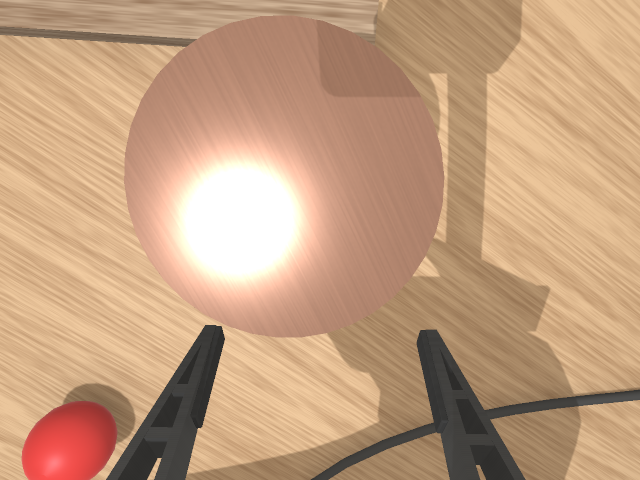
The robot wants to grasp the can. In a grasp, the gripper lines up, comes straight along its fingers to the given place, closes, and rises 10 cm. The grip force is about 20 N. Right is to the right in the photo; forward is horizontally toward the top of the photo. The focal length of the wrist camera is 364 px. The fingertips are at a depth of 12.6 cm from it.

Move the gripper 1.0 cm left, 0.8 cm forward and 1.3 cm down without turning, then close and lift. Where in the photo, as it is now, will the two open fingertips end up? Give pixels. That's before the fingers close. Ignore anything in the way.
[204, 294] and [384, 298]

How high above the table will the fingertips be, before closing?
6.8 cm

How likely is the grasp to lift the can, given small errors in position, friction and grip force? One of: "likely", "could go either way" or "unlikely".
unlikely

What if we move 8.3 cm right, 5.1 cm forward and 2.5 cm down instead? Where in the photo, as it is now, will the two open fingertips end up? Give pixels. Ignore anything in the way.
[452, 177] and [631, 180]

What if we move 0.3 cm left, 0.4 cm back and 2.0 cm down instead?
[229, 316] and [396, 319]

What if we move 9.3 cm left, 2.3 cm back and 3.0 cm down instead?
[37, 345] and [187, 348]

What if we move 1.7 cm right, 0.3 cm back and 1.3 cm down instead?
[277, 321] and [454, 325]

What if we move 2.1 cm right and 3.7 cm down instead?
[294, 291] and [445, 294]

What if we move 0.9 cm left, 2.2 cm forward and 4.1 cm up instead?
[126, 330] and [429, 337]

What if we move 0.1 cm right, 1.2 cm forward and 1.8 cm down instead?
[237, 281] and [411, 285]
